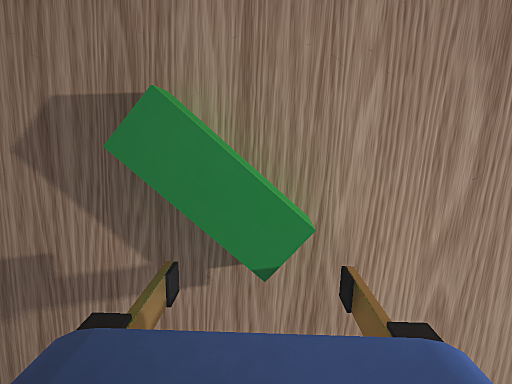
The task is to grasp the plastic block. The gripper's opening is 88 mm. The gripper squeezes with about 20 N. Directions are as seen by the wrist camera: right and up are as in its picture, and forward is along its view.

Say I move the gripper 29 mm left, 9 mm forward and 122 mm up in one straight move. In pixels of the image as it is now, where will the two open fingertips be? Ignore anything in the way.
[132, 61] and [284, 63]

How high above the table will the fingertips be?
5 mm

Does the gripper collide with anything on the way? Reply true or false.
true

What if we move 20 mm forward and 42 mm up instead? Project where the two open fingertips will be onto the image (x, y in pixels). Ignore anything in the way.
[187, 199] and [330, 202]
